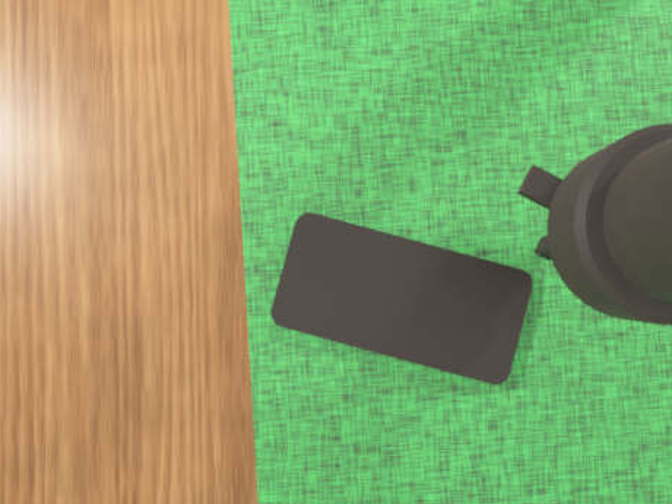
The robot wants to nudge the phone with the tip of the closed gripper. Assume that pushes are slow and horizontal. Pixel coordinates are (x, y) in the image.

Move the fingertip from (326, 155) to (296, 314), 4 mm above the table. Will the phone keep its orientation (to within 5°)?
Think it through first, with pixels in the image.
In the image, it goes mostly down.
The center of mass is at (401, 297).
The push's line passes left of the center of mass.
Pushing down, left of the center of mass, turns it counterclockwise.
Answer: No
